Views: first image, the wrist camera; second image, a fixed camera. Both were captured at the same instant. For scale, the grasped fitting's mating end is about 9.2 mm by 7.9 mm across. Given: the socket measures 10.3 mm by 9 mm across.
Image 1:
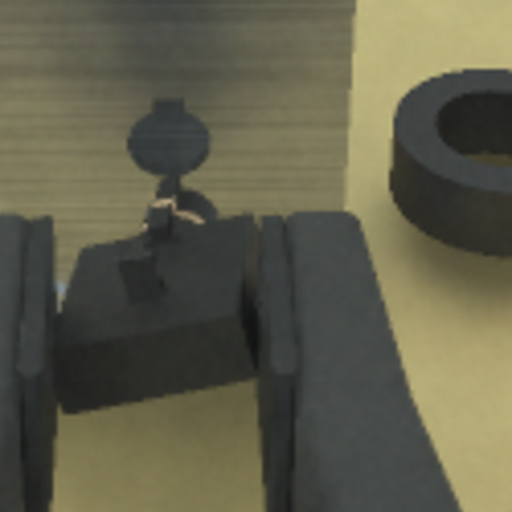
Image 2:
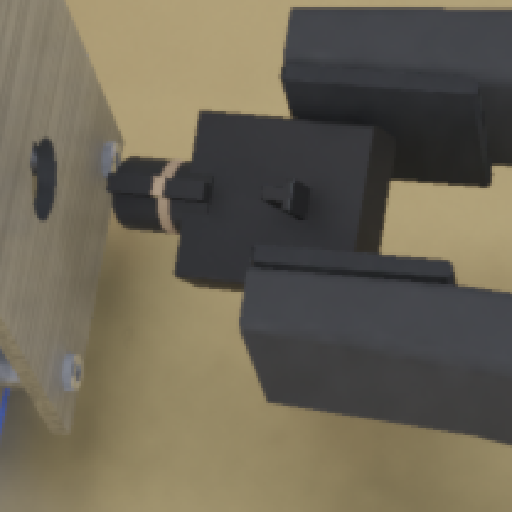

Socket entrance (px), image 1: (169, 143)
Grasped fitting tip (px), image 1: (183, 221)
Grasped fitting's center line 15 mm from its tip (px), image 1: (166, 290)
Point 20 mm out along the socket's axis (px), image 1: (171, 263)
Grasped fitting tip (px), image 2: (128, 192)
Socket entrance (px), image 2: (44, 179)
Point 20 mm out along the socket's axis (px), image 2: (227, 194)
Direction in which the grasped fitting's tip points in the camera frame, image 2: [-0.95, -0.14, 0.29]
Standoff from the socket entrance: 8 mm
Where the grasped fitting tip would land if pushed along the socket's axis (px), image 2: (55, 186)
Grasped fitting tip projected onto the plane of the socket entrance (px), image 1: (181, 174)
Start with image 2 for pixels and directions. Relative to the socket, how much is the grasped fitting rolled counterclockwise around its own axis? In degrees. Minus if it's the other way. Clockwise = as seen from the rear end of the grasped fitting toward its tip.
16
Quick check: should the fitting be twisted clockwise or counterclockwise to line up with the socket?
clockwise
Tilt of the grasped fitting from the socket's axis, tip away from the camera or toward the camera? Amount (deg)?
14 deg away
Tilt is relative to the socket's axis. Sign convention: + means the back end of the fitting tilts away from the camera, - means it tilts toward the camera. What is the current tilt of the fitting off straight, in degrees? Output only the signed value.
-14
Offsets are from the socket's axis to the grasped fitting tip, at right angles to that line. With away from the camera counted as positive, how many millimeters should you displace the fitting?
-4 mm
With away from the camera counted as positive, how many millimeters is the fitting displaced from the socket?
4 mm
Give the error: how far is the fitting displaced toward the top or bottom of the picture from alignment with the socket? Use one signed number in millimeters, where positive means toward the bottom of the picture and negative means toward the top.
+1 mm
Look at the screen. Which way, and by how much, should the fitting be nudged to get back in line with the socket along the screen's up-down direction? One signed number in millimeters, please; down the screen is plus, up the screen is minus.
-1 mm
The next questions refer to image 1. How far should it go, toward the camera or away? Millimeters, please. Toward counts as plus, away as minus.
+4 mm
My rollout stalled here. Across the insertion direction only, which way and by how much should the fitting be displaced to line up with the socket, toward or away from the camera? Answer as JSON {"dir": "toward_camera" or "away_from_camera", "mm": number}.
{"dir": "toward_camera", "mm": 4}
